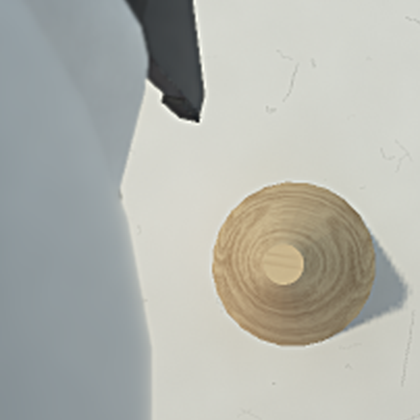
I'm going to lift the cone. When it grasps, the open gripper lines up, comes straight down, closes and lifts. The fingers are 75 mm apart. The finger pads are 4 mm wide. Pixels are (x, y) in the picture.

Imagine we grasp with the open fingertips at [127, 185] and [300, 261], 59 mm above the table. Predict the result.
A finger hits the cone on the way in.
